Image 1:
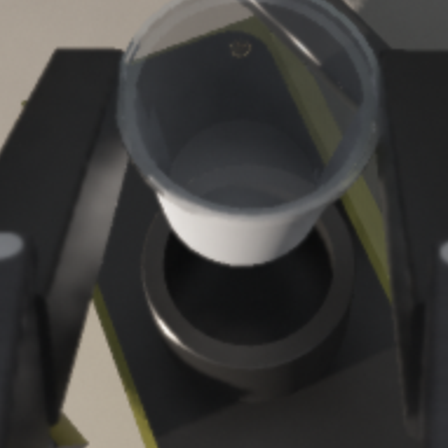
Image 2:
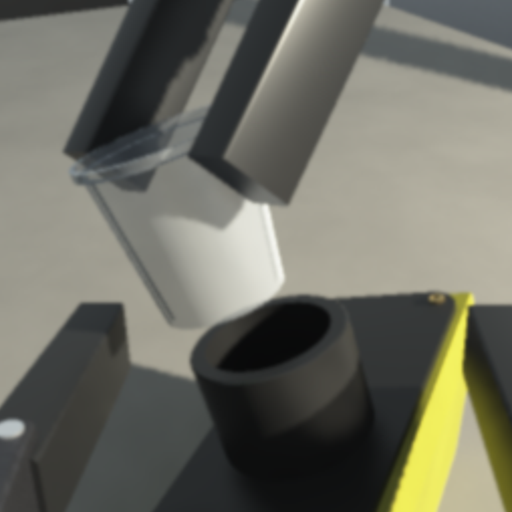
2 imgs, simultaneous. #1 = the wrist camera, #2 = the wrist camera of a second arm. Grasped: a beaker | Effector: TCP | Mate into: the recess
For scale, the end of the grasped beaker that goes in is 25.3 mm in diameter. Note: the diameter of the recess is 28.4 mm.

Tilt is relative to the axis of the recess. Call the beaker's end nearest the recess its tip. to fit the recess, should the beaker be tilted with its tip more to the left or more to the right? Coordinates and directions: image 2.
left
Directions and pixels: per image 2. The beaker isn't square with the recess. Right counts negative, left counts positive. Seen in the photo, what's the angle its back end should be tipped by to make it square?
-2°
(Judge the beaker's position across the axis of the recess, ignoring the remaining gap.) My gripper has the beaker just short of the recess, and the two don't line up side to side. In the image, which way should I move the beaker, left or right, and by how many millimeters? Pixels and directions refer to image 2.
Right, 5.9 mm
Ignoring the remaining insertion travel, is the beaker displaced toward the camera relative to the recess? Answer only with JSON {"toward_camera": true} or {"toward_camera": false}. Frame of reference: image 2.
{"toward_camera": true}
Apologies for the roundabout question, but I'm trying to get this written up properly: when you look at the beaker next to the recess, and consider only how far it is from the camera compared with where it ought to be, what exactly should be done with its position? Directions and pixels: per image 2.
Move it farther from the camera
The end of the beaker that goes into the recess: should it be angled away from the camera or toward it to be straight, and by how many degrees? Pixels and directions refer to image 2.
Away from the camera, 3°
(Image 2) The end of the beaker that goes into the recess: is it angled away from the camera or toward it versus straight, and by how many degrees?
Toward the camera, 3°
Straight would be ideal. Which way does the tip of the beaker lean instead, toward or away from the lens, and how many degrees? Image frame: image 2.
Toward the lens, 3°
